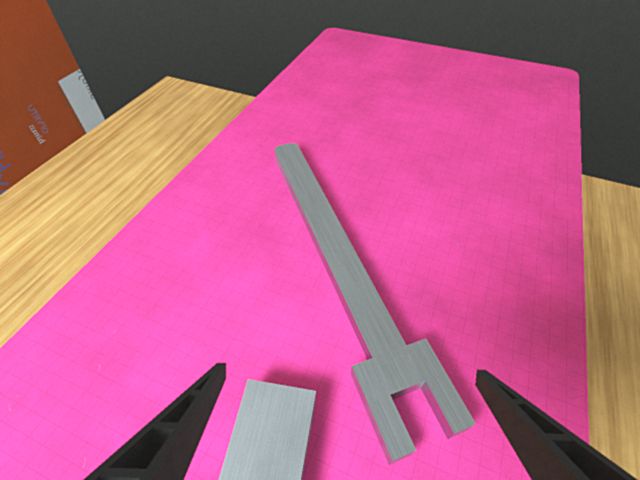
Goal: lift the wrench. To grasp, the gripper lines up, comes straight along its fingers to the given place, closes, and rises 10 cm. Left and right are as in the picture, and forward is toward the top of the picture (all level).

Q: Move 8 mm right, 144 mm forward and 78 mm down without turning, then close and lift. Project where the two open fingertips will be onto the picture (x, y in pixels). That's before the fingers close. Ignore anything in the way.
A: (286, 221) and (403, 223)

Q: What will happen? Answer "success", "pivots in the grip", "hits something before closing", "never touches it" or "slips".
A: never touches it

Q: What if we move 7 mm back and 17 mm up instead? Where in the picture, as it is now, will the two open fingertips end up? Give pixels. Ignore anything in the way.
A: (212, 370) and (499, 378)

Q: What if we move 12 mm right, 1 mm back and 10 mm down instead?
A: (263, 382) and (499, 388)
